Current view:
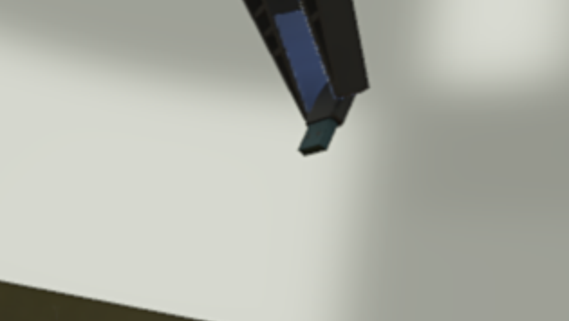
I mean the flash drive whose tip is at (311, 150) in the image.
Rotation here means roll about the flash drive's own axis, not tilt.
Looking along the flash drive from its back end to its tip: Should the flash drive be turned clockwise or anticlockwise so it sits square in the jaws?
Clockwise
